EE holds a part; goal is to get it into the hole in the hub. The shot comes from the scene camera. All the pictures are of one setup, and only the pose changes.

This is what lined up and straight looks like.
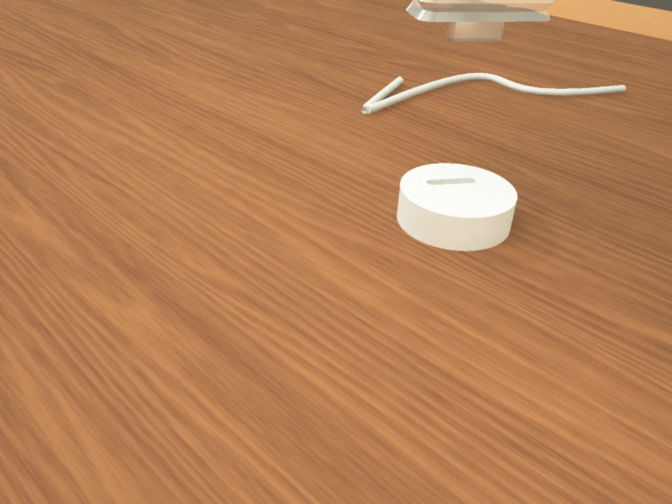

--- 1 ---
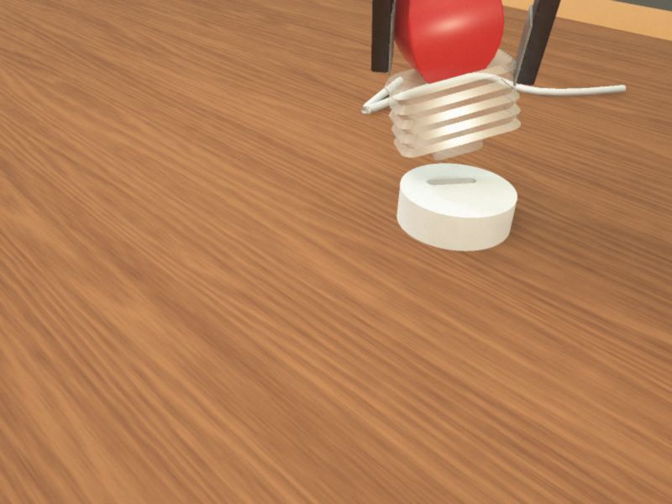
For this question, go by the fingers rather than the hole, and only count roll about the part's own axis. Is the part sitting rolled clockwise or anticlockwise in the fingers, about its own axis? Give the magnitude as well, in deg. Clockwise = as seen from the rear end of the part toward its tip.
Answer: anticlockwise, 20°
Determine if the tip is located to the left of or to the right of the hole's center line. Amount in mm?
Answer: right, 1 mm
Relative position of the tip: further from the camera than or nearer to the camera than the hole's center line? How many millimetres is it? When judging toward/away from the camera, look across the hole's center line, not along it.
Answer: further, 6 mm
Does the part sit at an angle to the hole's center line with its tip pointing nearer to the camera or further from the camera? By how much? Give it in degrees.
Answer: further, 5°

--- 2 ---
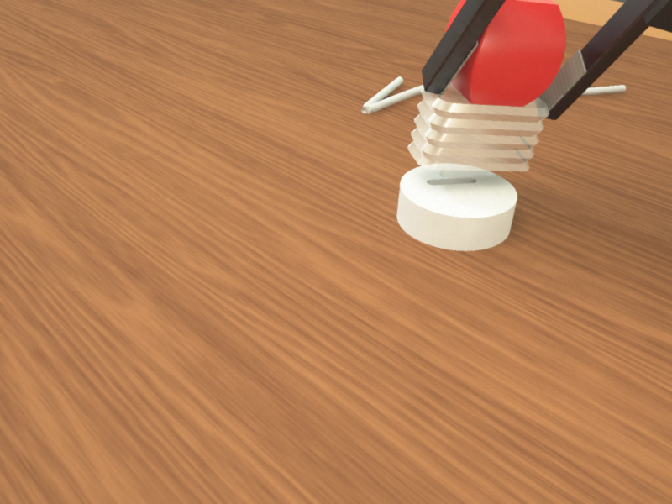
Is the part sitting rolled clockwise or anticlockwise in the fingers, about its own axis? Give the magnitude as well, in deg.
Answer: anticlockwise, 3°
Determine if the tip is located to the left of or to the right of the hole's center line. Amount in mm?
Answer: right, 4 mm
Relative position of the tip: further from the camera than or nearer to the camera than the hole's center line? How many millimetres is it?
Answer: further, 4 mm
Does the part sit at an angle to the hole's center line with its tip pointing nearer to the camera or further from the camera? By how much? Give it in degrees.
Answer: further, 1°

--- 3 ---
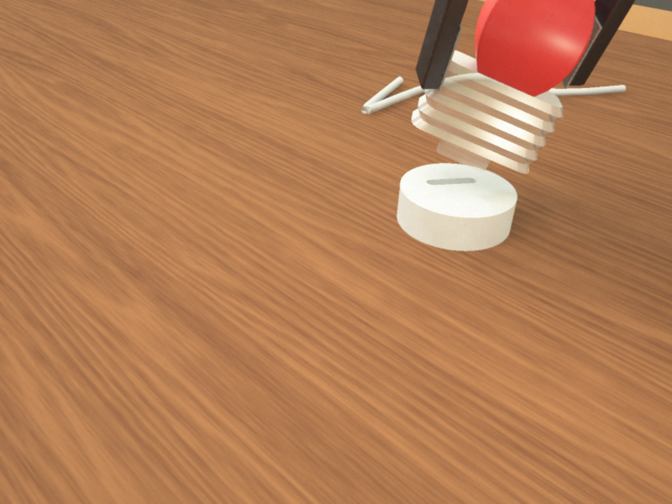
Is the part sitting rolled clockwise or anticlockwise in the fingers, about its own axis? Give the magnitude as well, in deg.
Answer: clockwise, 21°
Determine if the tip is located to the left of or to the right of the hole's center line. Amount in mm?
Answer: right, 2 mm
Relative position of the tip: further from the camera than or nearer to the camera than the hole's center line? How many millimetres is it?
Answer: nearer, 6 mm

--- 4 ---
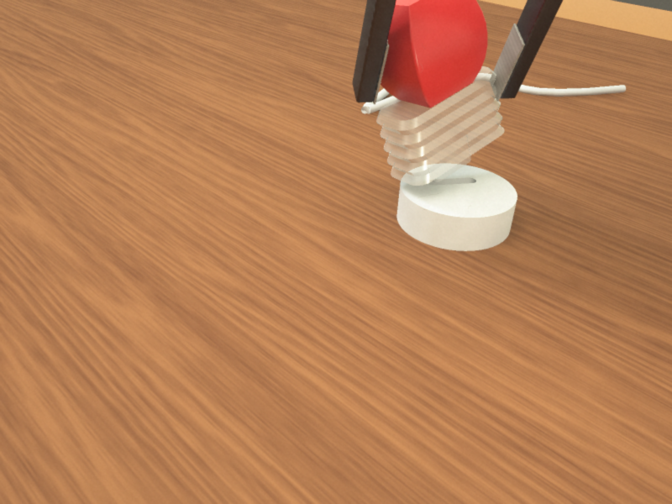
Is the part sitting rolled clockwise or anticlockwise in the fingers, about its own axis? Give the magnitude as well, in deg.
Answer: anticlockwise, 24°
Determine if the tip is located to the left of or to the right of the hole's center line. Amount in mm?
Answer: left, 1 mm
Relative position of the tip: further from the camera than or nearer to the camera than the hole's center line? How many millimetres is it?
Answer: further, 2 mm
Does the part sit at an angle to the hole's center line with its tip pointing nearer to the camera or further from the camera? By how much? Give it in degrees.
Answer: further, 7°
